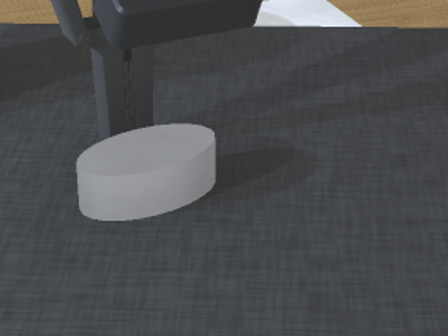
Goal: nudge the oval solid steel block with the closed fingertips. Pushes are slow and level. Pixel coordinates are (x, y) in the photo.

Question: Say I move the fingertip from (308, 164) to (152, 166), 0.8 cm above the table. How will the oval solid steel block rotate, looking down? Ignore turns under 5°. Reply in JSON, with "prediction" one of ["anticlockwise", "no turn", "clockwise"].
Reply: {"prediction": "anticlockwise"}
